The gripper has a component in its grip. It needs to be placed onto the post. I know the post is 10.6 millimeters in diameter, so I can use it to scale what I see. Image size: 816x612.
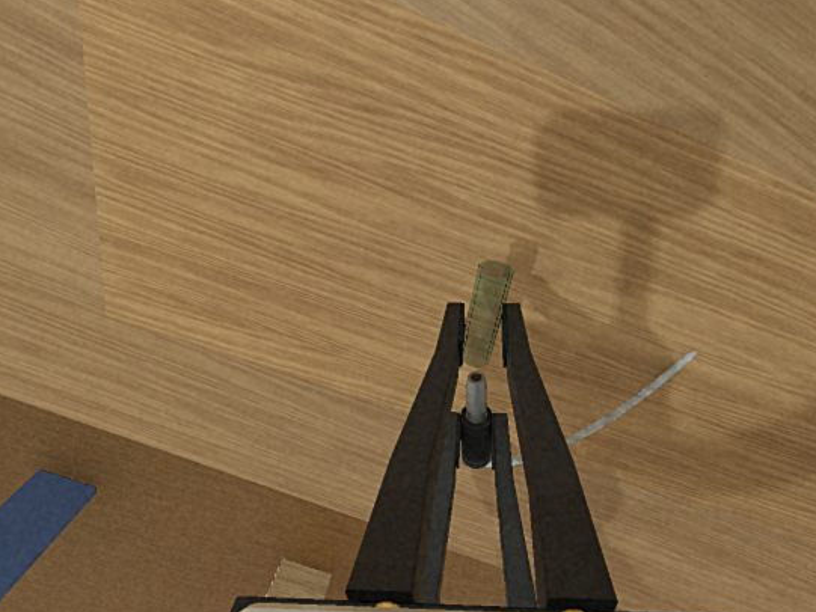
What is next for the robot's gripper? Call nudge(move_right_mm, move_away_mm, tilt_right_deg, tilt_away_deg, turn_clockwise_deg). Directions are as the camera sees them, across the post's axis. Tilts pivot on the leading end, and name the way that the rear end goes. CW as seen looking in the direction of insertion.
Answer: nudge(0.8, 0.1, -10, 1, 0)
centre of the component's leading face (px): (474, 356)
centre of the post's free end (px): (476, 377)
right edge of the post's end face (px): (485, 377)
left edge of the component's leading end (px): (459, 354)
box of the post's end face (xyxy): [467, 370, 485, 383]
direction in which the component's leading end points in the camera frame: [-0.17, 0.82, 0.54]
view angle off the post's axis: 44.2°
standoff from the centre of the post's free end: 13.2 mm
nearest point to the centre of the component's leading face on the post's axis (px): (476, 356)
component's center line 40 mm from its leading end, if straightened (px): (474, 281)
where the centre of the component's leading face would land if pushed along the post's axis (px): (474, 377)
